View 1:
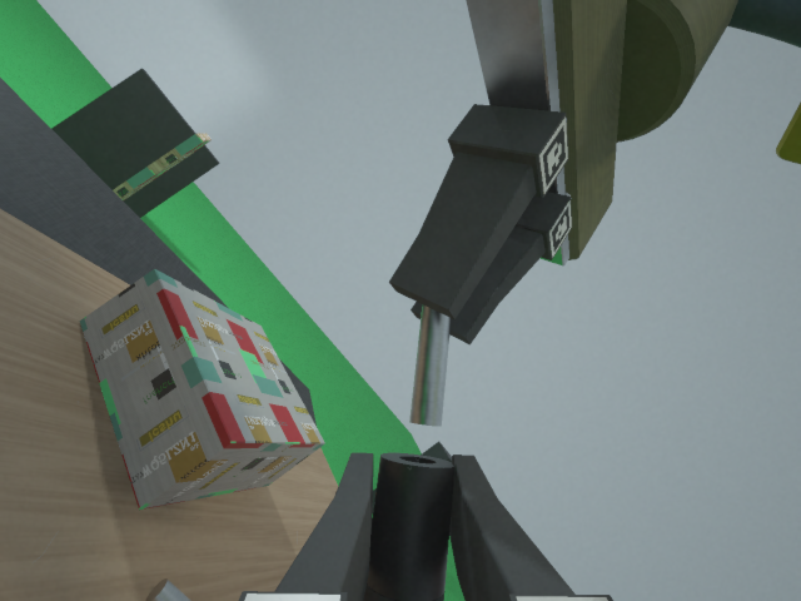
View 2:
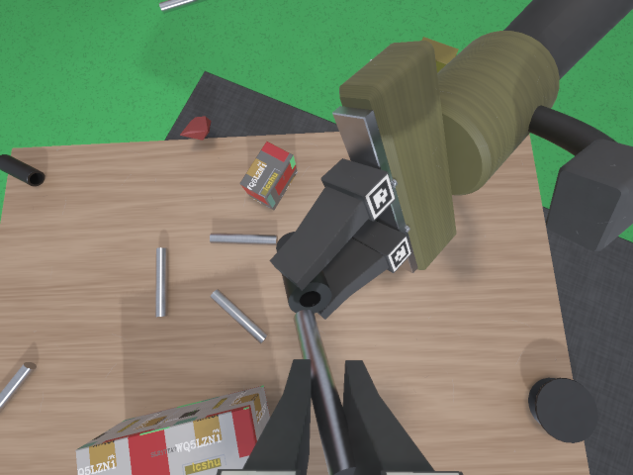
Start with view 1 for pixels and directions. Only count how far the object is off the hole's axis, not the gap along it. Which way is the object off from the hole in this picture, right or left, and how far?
Right, 1.2 mm

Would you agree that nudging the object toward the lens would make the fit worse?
No

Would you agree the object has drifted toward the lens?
No

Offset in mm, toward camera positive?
-4.9 mm
